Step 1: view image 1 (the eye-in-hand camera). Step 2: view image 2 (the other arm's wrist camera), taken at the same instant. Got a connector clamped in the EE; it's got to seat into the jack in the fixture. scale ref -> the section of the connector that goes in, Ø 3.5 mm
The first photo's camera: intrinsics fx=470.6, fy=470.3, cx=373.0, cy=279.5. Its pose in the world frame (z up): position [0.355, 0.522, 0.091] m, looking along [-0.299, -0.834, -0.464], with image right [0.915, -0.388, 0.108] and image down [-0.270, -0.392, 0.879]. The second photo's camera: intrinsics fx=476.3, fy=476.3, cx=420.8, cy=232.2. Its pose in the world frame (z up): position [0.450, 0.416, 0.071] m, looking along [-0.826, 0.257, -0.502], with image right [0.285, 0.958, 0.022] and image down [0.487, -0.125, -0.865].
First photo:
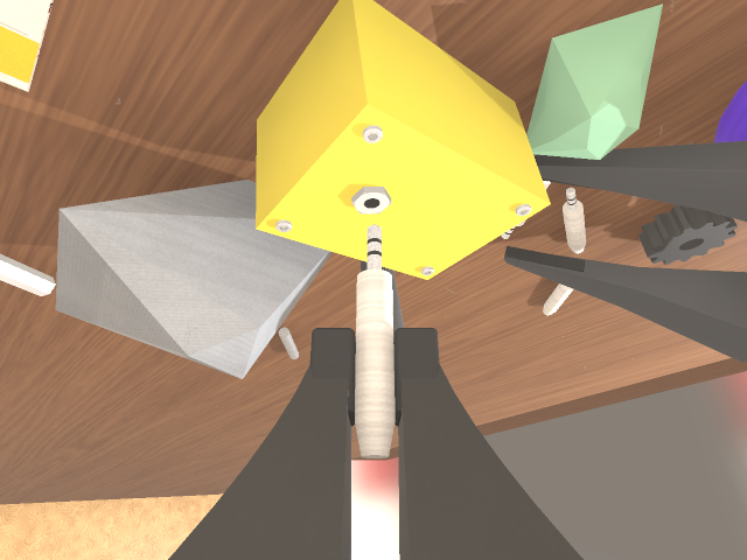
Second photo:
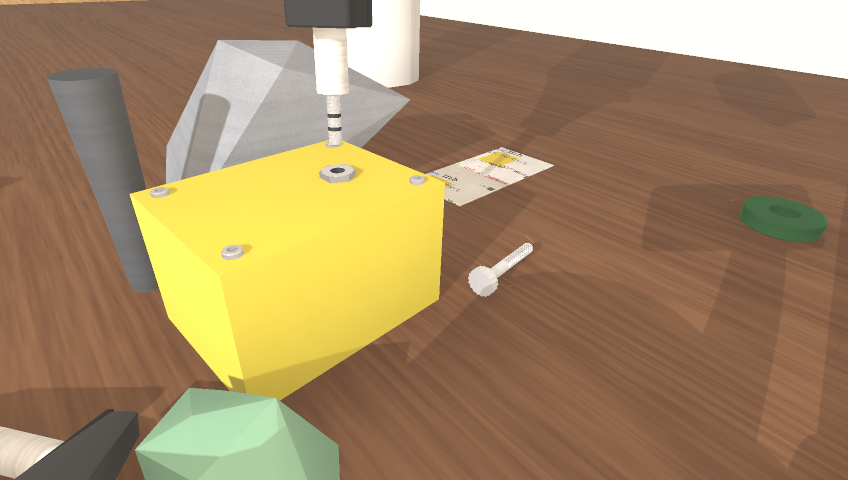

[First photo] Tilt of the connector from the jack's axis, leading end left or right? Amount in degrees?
Right, 6 degrees
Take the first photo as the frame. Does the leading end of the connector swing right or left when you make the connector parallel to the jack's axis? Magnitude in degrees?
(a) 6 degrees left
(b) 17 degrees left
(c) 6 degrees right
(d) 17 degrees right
a
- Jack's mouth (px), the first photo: [371, 203]
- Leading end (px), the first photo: [374, 227]
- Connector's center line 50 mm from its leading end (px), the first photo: [374, 437]
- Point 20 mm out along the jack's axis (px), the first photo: [380, 271]
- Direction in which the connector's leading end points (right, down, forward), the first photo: [0.00, -0.89, 0.46]
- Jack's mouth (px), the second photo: [337, 170]
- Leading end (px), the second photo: [335, 145]
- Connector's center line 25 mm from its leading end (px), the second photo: [330, 47]
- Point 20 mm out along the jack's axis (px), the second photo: [332, 98]
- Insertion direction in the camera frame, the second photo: [-0.02, 0.86, 0.50]
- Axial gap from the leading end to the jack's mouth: 7.3 mm
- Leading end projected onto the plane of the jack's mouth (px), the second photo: [337, 170]
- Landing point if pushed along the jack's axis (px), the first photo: [371, 203]
